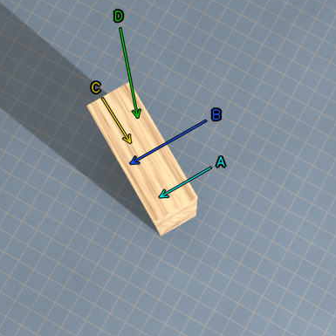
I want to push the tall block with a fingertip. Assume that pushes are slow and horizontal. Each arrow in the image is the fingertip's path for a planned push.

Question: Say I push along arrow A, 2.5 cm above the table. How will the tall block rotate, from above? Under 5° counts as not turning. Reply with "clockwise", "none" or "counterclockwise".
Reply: clockwise
